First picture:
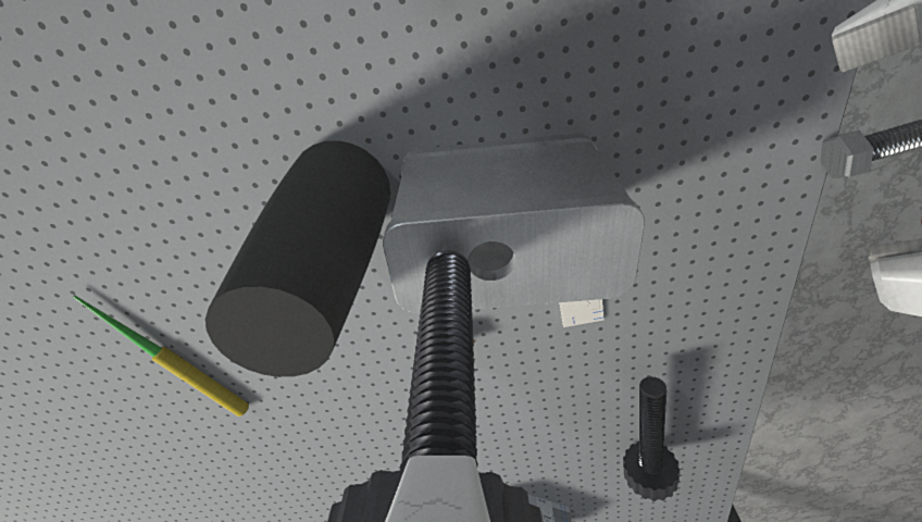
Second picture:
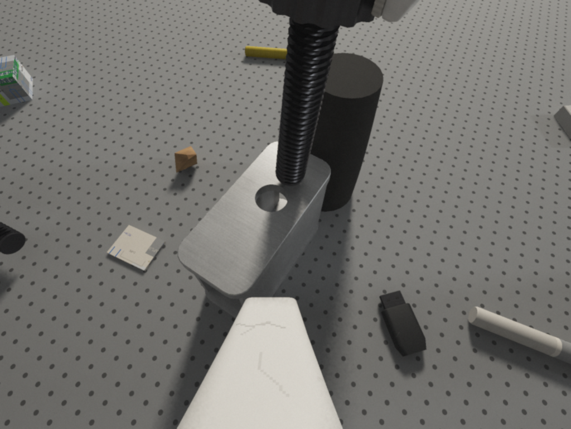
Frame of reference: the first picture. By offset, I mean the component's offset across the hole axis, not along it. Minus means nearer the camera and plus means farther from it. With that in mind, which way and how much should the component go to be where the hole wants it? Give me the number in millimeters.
+0.9 mm
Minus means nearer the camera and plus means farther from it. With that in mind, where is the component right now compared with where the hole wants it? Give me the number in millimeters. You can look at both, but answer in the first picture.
-0.9 mm
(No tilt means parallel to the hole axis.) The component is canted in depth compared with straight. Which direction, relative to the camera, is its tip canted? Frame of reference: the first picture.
Away from the camera
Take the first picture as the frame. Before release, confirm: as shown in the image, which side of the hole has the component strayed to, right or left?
Left
